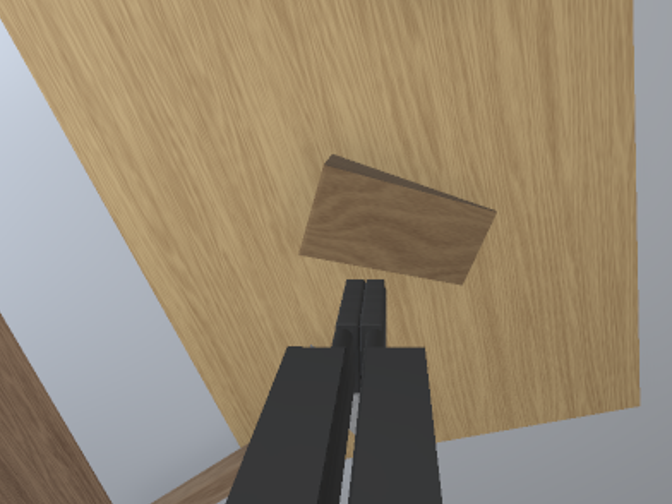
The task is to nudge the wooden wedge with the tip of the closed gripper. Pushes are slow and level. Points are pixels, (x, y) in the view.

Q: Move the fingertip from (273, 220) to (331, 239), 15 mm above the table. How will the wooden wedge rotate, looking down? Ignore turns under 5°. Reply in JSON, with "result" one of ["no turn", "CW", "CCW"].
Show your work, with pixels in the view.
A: In the view, it goes mostly right.
The center of mass is at (378, 221).
The push's line passes below the center of mass.
Pushing right, below the center of mass, turns it counterclockwise.
Answer: {"result": "CCW"}
